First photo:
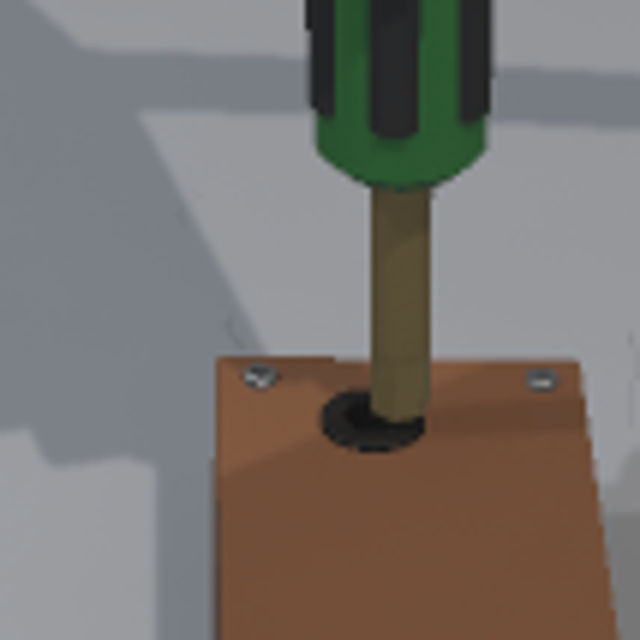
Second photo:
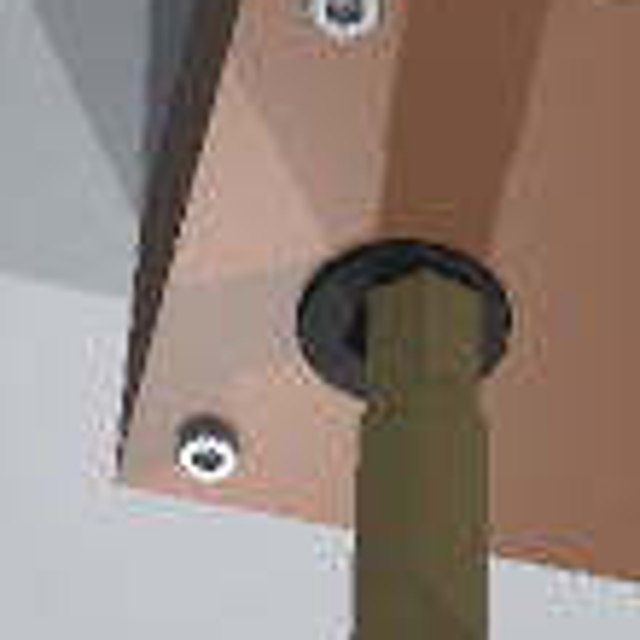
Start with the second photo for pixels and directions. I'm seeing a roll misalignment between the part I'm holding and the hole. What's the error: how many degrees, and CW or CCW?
15° CCW

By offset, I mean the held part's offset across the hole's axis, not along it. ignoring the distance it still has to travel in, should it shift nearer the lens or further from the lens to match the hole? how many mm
further from the lens, 3.3 mm

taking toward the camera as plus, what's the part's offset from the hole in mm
+3.3 mm

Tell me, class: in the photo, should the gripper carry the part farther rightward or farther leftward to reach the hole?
It should carry it farther leftward.

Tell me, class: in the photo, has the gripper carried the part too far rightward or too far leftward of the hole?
It has carried it too far rightward.

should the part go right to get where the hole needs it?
no

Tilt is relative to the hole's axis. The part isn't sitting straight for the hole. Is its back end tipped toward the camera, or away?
Away

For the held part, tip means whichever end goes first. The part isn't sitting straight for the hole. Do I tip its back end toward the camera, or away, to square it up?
Toward

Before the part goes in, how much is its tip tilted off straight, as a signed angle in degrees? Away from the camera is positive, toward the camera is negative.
-2°
